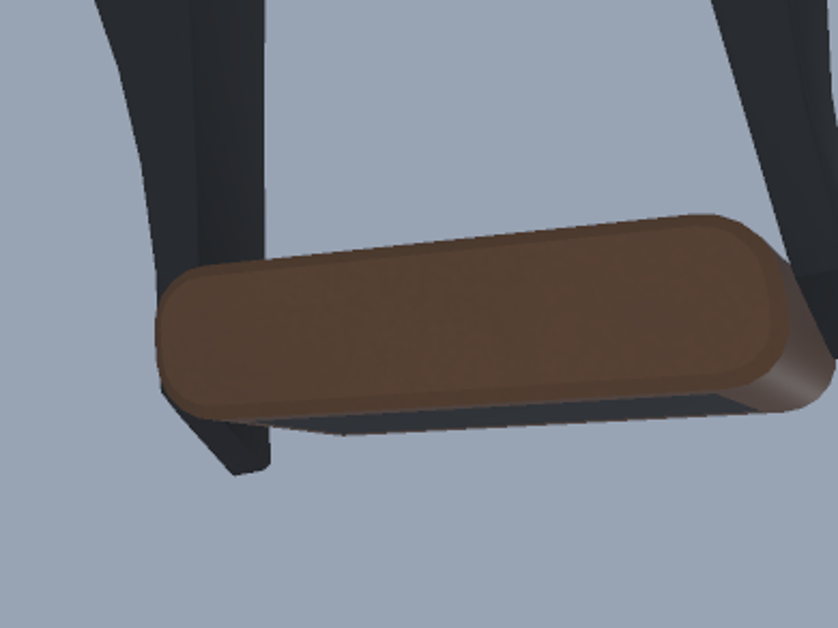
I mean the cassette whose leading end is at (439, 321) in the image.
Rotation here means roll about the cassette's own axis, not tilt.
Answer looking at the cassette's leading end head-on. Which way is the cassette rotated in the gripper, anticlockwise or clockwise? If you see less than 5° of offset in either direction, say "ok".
Clockwise
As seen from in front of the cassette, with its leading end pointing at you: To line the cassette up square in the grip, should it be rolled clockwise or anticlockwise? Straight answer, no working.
Anticlockwise
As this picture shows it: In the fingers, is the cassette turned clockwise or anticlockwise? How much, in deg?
Clockwise, 8°
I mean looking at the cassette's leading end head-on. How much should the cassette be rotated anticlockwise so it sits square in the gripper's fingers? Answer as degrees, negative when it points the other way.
8
